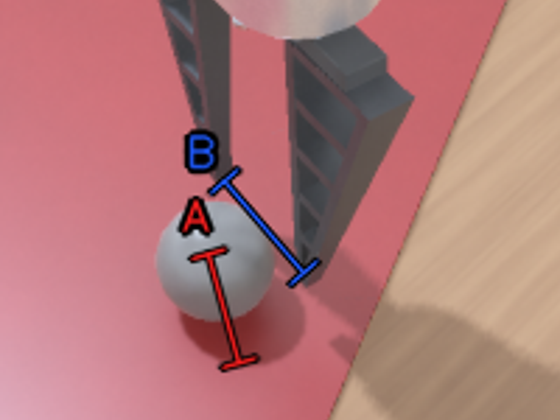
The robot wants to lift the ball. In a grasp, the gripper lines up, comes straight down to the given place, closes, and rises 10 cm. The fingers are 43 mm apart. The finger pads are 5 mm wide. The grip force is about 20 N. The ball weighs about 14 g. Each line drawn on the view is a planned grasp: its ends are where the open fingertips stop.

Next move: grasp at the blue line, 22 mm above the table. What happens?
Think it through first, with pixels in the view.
Open fingertips: [224, 181] and [303, 272]
Way in: clear.
The fingers overlap it by 6 mm from their tips.
They only catch its edge, so the first finger pushes it aside.
Answer: A finger catches its edge, and pushes it aside.
